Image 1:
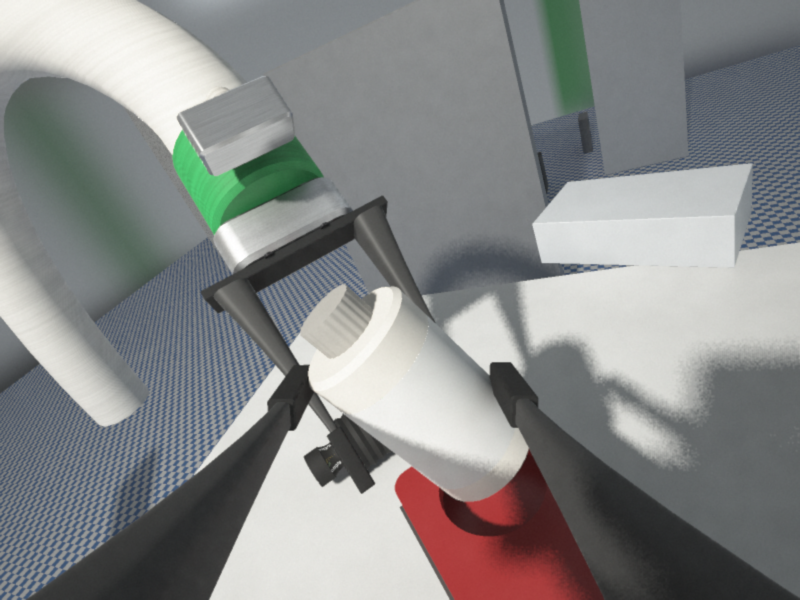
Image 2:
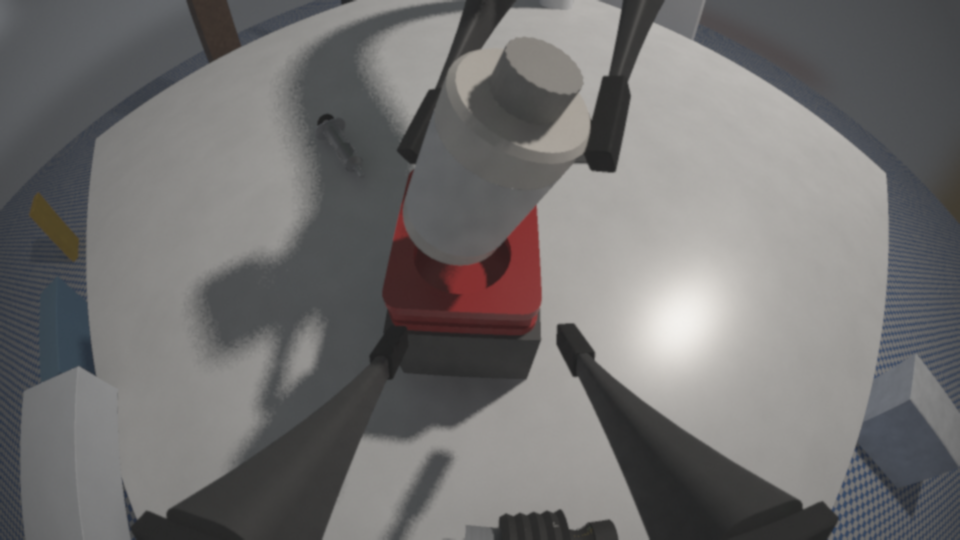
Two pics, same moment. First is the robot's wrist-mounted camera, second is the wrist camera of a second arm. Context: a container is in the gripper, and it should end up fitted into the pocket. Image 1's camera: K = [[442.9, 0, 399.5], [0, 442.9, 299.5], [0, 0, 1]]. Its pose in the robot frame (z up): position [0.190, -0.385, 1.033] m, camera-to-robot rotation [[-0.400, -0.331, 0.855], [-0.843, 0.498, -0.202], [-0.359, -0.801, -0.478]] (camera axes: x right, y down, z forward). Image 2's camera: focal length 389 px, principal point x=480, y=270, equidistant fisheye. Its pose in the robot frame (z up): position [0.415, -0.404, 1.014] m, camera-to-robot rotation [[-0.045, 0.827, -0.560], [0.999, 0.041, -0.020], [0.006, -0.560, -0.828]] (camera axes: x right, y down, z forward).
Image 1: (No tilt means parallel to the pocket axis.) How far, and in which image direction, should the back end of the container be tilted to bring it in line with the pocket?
21° to the right
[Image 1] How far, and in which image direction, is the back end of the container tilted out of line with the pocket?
21° to the left
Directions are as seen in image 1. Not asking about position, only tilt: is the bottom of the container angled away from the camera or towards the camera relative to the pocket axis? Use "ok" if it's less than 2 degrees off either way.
Towards
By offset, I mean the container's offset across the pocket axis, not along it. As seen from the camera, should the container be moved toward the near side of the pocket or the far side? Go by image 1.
far
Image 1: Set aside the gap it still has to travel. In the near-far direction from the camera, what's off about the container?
It's too near the camera.
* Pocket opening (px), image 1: x=490, y=482
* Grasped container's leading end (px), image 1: x=485, y=448
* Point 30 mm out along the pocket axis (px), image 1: x=470, y=435
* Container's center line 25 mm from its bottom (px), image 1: x=444, y=413
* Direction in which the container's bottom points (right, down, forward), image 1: [0.68, 0.64, 0.35]
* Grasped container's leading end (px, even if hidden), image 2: x=453, y=218
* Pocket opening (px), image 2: x=462, y=251
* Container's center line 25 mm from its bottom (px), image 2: x=471, y=187
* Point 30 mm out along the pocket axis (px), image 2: x=460, y=206
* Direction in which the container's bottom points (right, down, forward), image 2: [-0.32, 0.35, 0.88]
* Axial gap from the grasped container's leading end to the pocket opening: 20.8 mm
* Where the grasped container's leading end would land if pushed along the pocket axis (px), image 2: x=455, y=248
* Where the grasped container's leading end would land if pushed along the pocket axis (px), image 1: x=498, y=481
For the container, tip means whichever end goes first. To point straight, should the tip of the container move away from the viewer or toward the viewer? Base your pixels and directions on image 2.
toward
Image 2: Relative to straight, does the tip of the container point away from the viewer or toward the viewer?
away
